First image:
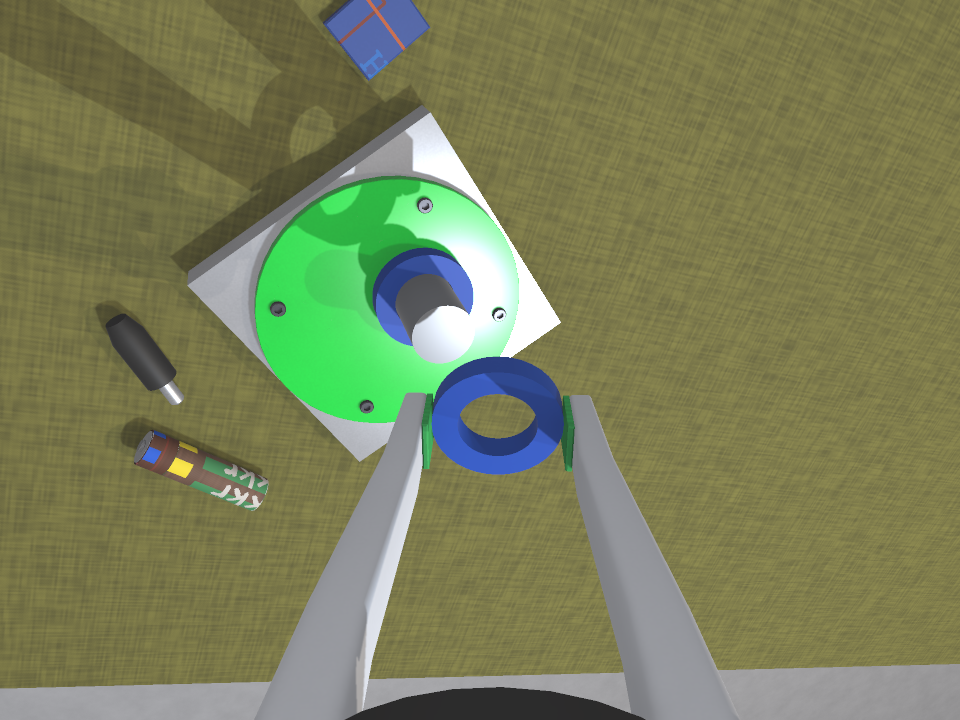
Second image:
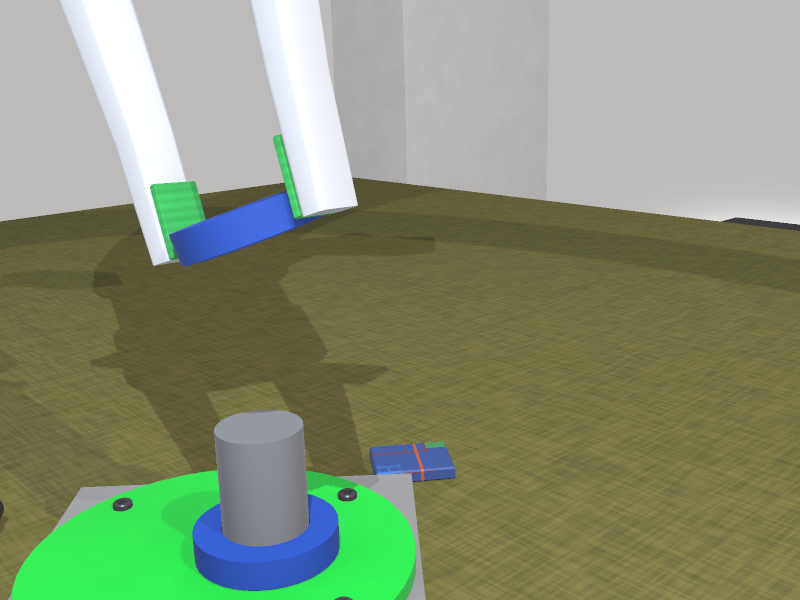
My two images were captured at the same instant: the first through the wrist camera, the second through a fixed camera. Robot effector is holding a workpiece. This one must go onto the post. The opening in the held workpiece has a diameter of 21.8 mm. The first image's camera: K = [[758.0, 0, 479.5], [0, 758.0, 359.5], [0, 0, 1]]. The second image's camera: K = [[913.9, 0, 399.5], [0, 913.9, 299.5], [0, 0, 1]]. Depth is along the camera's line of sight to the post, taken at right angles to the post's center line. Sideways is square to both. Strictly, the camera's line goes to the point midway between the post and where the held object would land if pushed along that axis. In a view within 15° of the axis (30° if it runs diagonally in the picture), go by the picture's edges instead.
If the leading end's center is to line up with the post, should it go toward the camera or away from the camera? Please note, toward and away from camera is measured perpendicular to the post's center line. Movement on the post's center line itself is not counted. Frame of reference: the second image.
away

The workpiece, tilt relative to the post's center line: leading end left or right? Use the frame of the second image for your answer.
right

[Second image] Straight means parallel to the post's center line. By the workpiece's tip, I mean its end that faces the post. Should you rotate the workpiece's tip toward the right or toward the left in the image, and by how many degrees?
Toward the left, 17°

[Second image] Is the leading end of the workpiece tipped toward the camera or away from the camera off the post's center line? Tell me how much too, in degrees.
toward, 8°

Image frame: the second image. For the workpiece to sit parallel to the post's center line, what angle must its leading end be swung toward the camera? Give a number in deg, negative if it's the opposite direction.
-8
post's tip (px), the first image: (443, 335)
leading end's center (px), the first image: (497, 408)
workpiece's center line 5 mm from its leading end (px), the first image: (497, 420)
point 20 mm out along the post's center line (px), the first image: (460, 364)
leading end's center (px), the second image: (257, 238)
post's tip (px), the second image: (258, 426)
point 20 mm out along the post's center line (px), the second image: (253, 347)
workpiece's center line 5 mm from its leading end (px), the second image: (249, 217)
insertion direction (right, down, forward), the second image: [0.03, 0.97, 0.26]
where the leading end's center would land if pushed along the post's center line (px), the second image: (270, 428)
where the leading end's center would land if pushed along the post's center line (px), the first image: (454, 334)

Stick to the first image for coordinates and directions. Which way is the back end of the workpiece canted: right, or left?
It's canted left.

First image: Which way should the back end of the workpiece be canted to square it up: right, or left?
It should be canted right.
